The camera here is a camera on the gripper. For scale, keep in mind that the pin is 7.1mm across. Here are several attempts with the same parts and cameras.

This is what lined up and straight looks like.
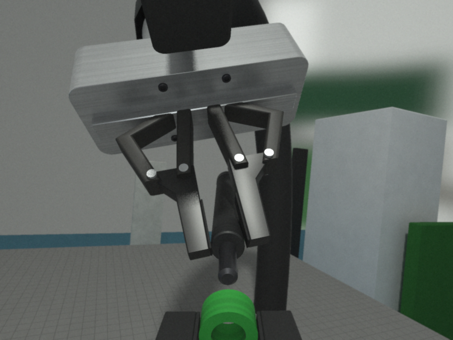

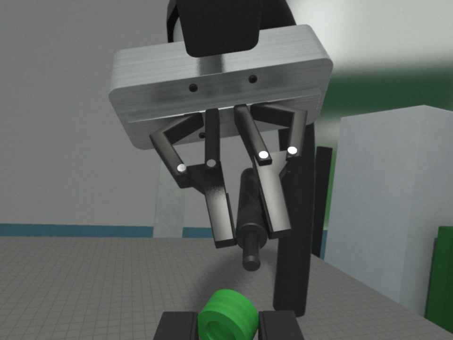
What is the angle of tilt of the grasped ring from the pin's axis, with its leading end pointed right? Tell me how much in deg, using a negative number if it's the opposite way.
22.0
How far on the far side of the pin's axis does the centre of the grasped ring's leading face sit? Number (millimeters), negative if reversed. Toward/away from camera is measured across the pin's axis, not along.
-1.4
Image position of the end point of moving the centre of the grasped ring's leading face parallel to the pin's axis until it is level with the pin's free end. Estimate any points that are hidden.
x=238, y=262
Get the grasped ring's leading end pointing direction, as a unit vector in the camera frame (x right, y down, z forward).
[0.45, -0.30, 0.84]

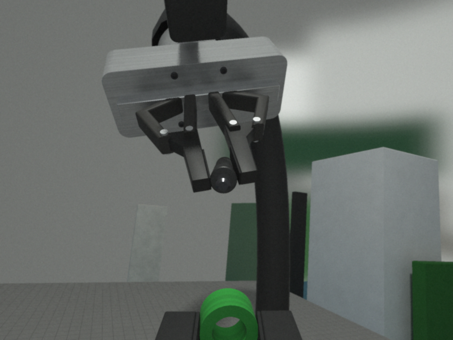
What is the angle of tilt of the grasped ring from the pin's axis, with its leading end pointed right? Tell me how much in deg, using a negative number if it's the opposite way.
-5.2
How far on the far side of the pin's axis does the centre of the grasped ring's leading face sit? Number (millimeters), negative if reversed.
30.7
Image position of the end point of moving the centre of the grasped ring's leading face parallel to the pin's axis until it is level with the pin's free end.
x=226, y=251
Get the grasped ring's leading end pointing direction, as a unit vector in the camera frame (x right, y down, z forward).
[-0.09, -0.11, 0.99]

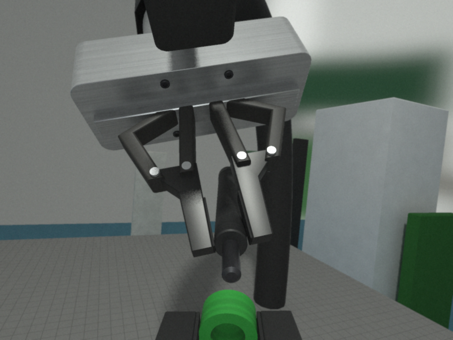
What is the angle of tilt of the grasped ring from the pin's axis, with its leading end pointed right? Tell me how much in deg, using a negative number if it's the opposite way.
2.9
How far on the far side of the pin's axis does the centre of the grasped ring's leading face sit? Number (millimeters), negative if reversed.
-1.4
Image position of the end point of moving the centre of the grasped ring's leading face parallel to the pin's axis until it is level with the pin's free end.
x=228, y=274
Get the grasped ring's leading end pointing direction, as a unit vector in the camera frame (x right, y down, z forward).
[0.05, -0.31, 0.95]

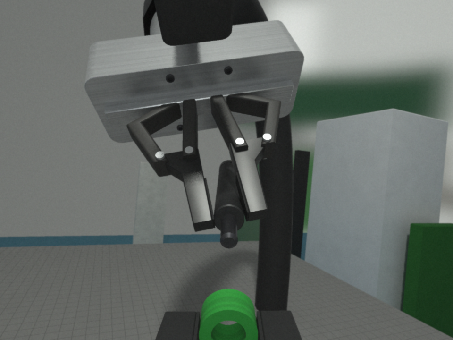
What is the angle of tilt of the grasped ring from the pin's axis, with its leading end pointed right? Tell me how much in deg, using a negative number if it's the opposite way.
-0.9
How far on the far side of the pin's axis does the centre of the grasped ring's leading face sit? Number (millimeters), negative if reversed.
6.5
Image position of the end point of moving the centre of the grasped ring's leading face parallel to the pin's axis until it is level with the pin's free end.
x=228, y=256
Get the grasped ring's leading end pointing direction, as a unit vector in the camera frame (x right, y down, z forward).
[-0.01, -0.22, 0.97]
